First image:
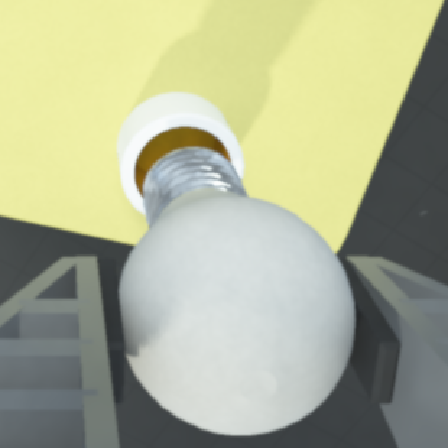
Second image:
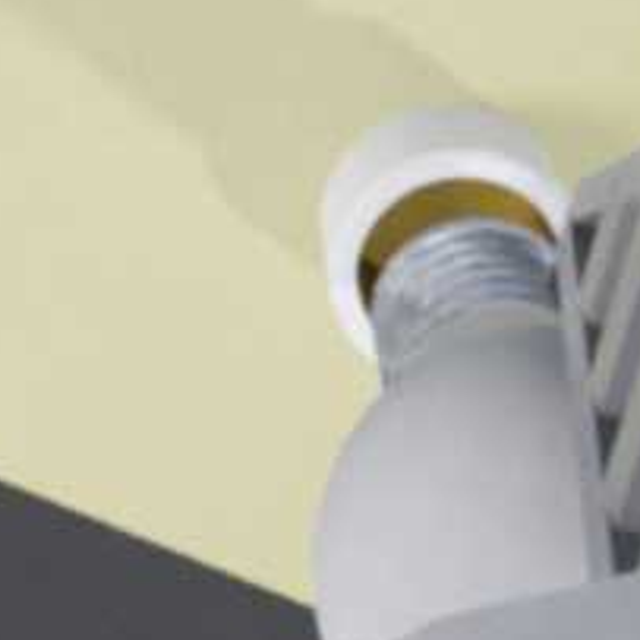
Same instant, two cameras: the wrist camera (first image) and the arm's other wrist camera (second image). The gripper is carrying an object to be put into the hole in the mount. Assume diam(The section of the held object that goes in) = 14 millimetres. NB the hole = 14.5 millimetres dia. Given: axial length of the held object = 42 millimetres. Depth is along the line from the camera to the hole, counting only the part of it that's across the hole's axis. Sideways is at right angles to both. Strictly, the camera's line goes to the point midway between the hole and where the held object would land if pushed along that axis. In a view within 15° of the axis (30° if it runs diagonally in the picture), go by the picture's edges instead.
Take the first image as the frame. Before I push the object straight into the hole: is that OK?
Yes. It's lined up and straight, so guide it straight in.
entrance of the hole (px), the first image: [182, 171]
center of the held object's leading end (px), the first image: [190, 190]
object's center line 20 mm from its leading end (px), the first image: [216, 265]
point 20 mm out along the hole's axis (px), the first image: [205, 238]
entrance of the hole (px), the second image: [458, 273]
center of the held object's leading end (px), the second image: [472, 310]
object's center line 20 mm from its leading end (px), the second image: [523, 469]
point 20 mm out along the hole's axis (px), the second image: [504, 416]
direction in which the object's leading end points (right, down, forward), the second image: [0.00, -0.34, 0.94]
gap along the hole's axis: 0.0063 m
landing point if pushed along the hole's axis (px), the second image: [460, 270]
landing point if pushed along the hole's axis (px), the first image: [184, 172]

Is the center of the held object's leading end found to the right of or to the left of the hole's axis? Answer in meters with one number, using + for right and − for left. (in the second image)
+0.0001
